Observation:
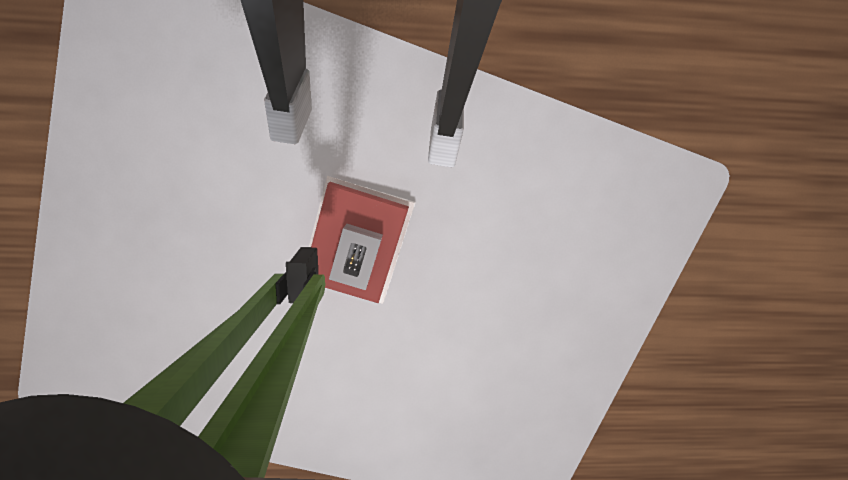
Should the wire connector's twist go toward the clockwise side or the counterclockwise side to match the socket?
clockwise

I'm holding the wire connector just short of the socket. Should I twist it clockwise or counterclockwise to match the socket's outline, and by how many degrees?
Clockwise, 16 degrees.

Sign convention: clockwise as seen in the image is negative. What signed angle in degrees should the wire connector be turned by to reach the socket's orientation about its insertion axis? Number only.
-16

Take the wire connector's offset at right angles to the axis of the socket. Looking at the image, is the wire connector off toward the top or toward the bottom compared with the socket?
It's off toward the top of the image.

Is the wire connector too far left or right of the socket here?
left

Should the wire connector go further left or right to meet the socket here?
right

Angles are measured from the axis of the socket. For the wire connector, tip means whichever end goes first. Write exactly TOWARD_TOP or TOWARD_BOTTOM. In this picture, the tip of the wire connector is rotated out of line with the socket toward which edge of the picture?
TOWARD_TOP

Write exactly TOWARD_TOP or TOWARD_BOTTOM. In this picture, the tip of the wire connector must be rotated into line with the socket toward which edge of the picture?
TOWARD_BOTTOM

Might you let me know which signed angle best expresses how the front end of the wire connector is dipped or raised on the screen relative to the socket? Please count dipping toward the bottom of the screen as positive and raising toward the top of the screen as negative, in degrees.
-3°
